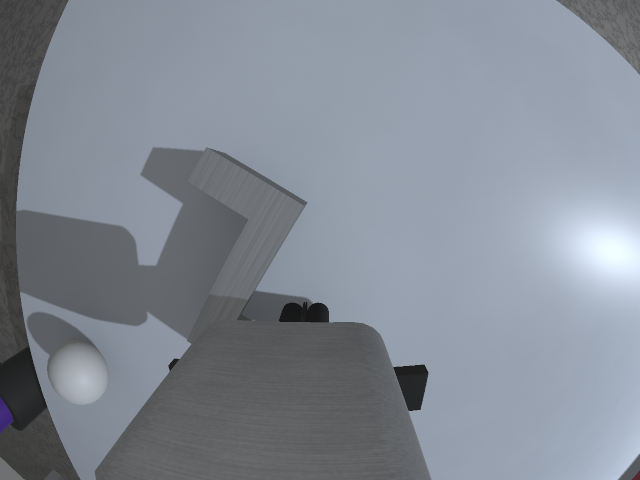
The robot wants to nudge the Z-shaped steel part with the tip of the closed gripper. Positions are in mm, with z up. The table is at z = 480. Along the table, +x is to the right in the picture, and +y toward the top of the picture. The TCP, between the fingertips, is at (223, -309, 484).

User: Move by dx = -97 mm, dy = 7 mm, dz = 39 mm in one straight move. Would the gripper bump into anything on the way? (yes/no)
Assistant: yes
